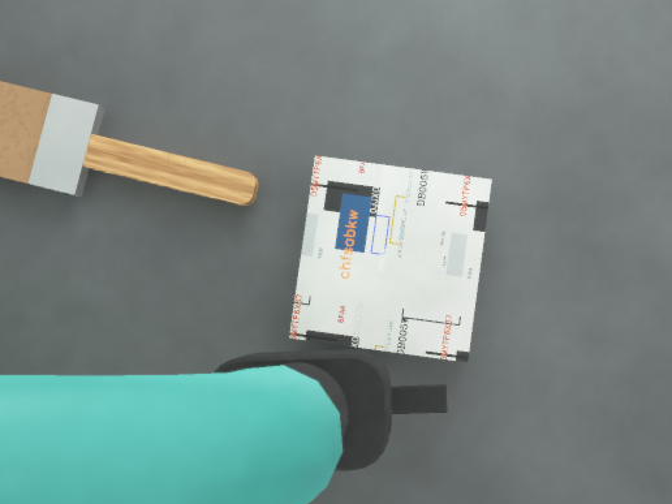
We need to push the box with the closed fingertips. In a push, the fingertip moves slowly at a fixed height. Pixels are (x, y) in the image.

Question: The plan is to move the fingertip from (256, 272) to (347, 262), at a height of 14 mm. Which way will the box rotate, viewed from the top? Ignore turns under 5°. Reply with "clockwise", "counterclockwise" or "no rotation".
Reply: no rotation

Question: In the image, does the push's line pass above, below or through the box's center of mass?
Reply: Through it

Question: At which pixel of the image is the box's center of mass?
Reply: (392, 260)

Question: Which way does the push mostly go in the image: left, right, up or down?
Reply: right
